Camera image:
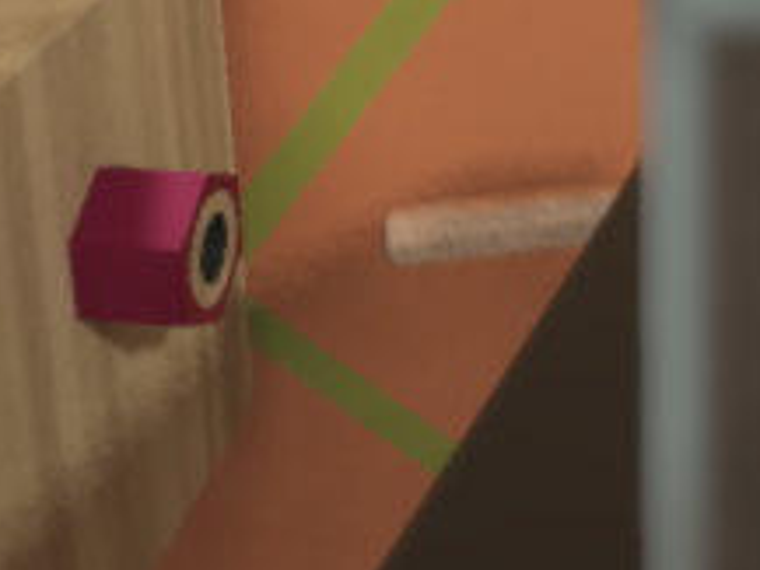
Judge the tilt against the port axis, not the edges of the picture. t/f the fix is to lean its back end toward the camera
false

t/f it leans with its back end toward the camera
true

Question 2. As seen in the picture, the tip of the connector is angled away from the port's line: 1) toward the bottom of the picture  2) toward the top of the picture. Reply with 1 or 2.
1

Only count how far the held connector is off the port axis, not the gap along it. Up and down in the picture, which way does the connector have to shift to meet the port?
Down
